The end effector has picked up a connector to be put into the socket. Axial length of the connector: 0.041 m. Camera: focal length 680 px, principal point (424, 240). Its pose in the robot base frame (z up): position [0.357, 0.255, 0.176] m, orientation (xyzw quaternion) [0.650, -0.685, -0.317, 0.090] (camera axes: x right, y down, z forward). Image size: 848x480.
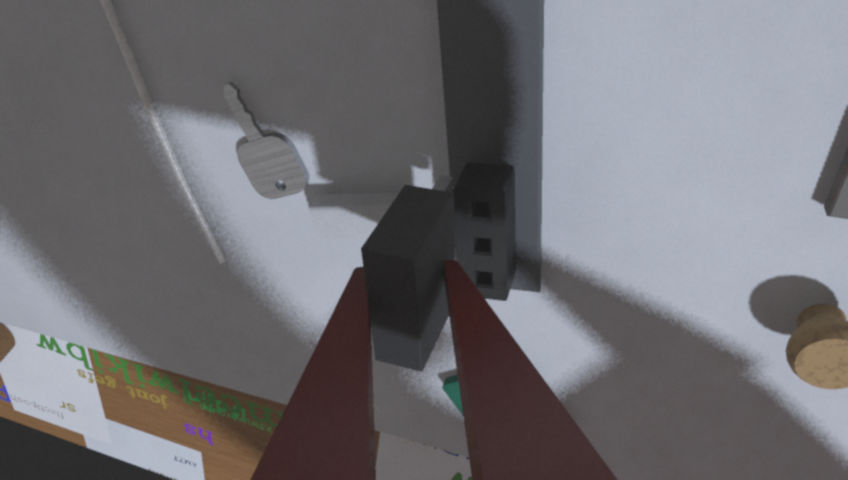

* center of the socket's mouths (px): (481, 246)
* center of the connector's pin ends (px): (448, 217)
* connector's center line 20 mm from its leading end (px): (423, 260)
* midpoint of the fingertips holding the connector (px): (406, 270)
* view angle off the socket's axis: 37°
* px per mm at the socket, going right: 3.5
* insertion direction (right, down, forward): [0.29, -0.55, 0.78]
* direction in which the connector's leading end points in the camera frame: [0.35, -0.59, 0.73]
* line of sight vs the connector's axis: 40°
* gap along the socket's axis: 1.1 mm
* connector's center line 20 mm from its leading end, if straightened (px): (427, 257)
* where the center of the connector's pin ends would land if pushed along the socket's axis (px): (448, 215)
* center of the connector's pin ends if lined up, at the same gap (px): (480, 248)
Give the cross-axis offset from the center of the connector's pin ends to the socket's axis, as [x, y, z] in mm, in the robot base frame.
[-10.2, -8.5, 0.0]
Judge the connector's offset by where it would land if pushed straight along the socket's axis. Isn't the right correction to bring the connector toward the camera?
No
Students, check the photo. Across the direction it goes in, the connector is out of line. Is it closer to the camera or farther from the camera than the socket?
Closer
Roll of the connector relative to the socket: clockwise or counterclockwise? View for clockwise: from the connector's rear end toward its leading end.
clockwise
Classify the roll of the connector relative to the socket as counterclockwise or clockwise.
clockwise
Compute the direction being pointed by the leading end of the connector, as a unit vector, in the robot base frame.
[0.05, -0.07, -1.00]
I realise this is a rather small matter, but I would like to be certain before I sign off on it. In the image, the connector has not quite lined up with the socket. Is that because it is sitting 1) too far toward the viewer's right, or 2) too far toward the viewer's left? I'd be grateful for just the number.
2
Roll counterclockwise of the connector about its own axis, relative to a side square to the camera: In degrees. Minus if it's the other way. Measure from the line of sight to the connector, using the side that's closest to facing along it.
25
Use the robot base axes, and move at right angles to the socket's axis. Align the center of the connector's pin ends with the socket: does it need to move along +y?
no
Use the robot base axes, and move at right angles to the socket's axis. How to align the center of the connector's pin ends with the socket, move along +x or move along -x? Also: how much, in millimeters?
10.2 mm -x
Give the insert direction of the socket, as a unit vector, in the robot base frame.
[0.00, 0.00, -1.00]
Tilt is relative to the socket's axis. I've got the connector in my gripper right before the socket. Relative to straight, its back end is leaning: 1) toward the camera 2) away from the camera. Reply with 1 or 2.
2
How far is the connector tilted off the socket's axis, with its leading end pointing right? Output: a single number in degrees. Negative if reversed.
2
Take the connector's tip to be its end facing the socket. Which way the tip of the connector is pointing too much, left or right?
It points too much to the right.
